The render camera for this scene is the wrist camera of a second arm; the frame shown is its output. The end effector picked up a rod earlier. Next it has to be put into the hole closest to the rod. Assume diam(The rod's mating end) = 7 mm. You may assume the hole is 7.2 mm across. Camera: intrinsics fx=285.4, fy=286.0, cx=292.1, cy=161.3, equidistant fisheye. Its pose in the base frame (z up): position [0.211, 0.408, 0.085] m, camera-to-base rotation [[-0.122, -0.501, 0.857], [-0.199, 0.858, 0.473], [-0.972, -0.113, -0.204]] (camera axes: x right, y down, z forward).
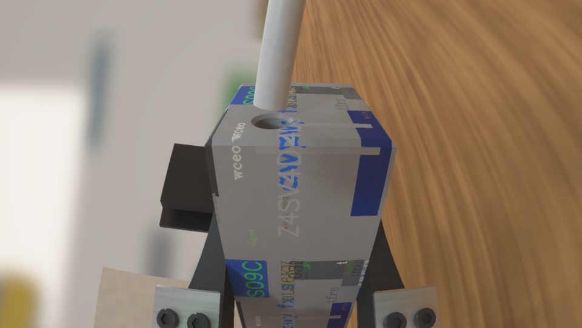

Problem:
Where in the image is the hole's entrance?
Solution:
[272, 120]
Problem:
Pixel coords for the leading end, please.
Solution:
[270, 105]
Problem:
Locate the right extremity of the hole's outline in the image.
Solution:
[290, 120]
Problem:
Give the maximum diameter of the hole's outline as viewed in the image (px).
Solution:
35
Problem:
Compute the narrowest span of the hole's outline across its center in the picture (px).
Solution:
13
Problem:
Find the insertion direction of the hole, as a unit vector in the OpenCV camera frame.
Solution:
[-0.01, 0.86, 0.50]
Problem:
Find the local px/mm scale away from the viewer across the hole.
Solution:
1.8
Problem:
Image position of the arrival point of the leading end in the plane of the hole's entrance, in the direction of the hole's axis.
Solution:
[270, 117]
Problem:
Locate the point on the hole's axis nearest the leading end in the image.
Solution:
[272, 108]
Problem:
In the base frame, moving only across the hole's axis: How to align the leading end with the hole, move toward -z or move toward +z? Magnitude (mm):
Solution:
0 mm
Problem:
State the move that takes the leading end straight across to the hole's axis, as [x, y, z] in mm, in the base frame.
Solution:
[-1.7, -0.1, -0.3]
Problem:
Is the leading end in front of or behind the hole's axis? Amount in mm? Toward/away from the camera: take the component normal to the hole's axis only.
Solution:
2 mm behind
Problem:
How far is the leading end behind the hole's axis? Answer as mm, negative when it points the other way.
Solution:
2
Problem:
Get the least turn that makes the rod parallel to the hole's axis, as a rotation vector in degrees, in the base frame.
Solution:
[-9, 0, -2]
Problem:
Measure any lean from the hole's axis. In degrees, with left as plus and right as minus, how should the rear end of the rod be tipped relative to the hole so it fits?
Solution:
+9°
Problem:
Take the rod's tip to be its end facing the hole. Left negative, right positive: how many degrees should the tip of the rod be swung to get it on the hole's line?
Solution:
9°
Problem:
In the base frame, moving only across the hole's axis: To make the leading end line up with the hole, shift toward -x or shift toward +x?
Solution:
-x
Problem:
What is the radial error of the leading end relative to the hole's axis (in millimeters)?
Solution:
2
